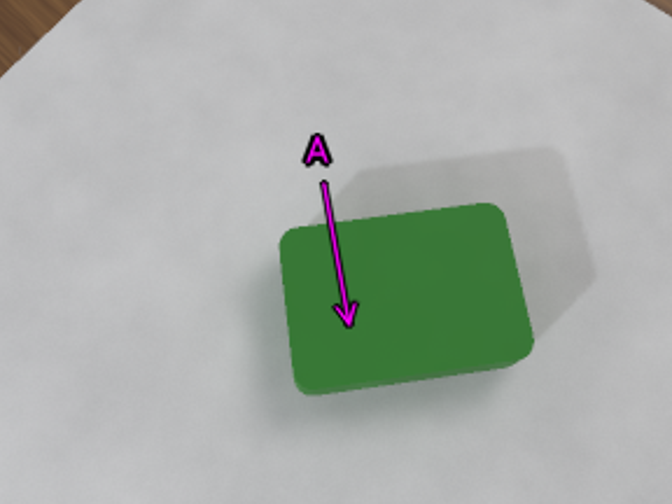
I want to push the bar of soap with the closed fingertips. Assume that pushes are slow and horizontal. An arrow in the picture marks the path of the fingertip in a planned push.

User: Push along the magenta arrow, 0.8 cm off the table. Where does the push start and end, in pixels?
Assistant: From (323, 183) to (348, 323)

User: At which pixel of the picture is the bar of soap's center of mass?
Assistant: (400, 297)

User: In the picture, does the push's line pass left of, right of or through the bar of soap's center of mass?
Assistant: Left of it

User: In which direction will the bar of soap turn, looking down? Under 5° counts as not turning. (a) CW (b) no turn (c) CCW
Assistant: c
